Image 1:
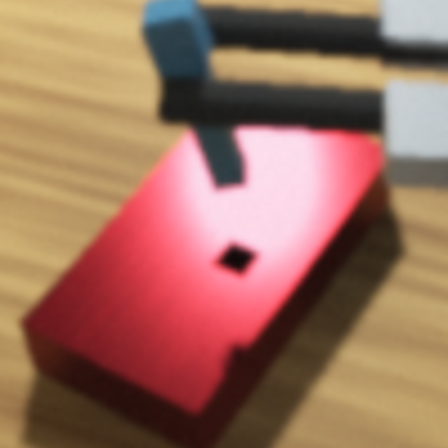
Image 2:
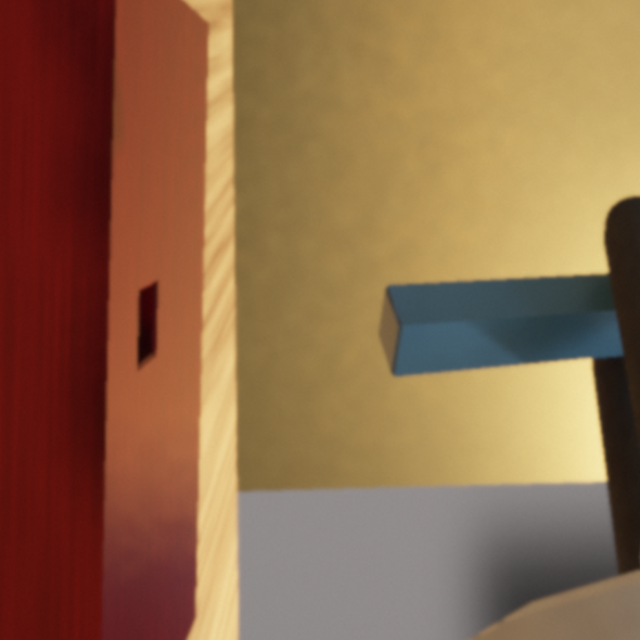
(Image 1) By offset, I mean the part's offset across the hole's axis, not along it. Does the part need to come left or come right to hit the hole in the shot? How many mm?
Left, 1 mm
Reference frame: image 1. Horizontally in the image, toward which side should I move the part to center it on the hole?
The left.
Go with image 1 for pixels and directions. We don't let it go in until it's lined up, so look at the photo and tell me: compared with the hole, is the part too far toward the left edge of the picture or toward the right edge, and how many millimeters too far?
Toward the right edge, 1 mm
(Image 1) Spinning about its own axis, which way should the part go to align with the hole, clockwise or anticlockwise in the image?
It should go clockwise.
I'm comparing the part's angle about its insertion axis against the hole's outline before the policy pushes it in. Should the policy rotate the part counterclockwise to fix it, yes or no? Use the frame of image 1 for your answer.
No.
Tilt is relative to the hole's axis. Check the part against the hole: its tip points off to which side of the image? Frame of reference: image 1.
Right
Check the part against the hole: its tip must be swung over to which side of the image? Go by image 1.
Left
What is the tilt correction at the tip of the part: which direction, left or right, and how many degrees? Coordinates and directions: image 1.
Left, 12°
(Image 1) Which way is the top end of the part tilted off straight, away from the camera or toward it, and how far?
Away from the camera, 7 degrees
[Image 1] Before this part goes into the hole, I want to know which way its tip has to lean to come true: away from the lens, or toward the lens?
Away from the lens
